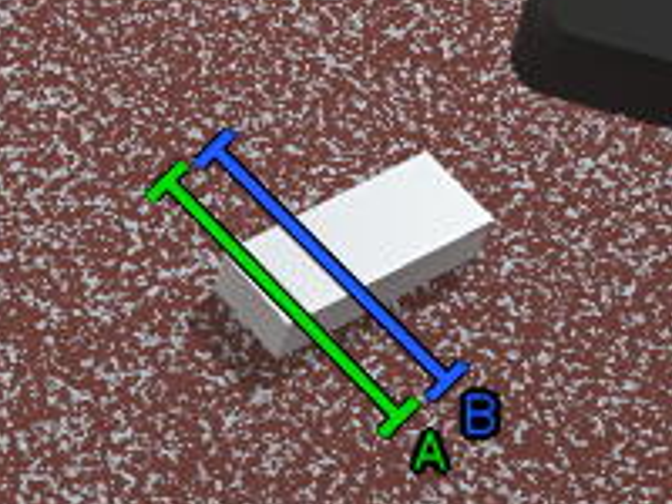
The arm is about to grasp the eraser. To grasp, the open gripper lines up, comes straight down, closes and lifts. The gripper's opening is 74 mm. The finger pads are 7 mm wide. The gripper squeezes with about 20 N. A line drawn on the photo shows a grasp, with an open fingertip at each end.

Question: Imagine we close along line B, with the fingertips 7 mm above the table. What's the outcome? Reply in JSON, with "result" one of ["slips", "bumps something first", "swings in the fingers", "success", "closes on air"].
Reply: {"result": "success"}
